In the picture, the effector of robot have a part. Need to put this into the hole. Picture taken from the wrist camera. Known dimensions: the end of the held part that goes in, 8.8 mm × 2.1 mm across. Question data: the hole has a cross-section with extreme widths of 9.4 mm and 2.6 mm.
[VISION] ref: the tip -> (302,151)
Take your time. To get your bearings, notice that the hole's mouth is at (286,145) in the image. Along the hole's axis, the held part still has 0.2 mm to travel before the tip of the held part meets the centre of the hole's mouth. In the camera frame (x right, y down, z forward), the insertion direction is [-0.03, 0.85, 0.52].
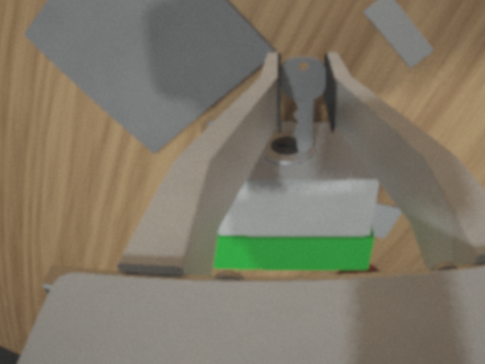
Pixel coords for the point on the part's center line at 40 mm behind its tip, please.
(303,66)
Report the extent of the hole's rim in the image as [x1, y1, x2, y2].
[276, 143, 297, 147]
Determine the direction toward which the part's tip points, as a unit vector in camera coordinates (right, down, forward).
[-0.02, 0.89, 0.45]
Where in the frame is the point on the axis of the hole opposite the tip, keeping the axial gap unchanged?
(286,145)
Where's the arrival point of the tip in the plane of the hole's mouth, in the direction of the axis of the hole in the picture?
(302,151)
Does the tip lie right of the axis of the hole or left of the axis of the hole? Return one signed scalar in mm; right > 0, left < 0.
+7.0
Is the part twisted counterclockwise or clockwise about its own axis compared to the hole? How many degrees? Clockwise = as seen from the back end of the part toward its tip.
Hard to tell from this view: probably between 26.0° clockwise and 8.0° counterclockwise. I'd look again from closer, or from another side.
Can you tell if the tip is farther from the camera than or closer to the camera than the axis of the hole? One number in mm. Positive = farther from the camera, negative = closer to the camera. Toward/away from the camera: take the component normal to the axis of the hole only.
-4.4
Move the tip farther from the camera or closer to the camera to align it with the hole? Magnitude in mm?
farther, 4.4 mm
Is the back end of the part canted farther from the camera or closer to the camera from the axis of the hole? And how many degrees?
farther, 4.8°
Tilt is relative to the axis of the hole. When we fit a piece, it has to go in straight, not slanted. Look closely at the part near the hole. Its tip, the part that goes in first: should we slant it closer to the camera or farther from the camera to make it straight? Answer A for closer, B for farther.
B
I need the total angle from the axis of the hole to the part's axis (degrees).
4.8°
